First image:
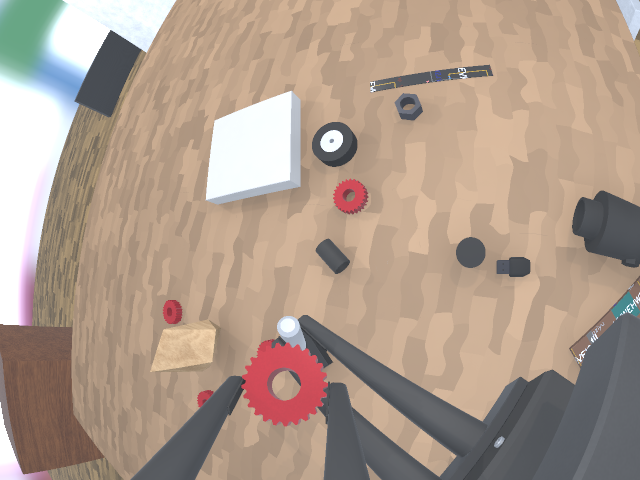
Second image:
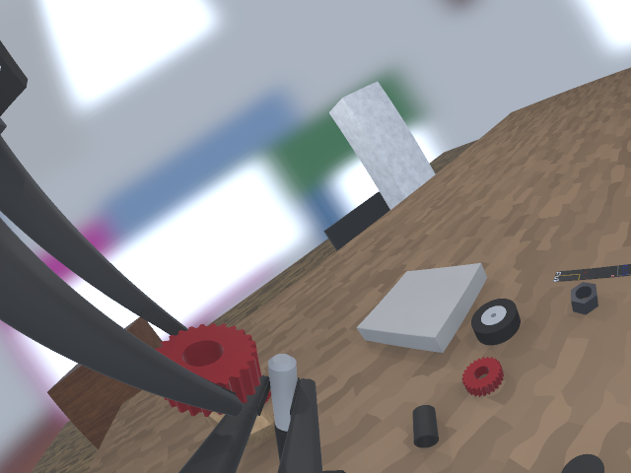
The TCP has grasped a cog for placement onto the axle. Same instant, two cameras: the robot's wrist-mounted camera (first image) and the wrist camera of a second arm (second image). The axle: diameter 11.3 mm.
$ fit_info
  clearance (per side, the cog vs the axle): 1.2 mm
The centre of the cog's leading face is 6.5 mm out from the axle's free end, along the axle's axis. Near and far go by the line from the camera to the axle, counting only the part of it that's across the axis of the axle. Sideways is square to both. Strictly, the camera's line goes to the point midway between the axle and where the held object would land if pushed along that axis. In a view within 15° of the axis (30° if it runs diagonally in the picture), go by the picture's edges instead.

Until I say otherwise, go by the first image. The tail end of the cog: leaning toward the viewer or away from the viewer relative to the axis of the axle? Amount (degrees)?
toward, 3°
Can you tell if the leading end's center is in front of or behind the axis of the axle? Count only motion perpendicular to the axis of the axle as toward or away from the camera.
in front
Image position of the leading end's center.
(287, 385)
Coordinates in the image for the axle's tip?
(287, 325)
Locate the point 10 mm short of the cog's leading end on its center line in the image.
(284, 384)
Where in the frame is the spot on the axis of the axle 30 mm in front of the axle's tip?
(277, 301)
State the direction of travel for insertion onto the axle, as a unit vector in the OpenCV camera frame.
[0.05, 0.57, 0.82]
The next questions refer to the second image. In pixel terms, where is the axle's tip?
(281, 358)
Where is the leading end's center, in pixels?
(210, 378)
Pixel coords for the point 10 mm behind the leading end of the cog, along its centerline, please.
(203, 355)
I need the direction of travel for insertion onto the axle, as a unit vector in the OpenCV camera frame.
[0.01, 0.97, 0.23]
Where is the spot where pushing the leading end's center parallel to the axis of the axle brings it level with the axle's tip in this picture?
(213, 391)
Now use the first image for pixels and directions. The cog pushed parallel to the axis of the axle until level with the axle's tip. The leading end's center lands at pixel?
(289, 387)
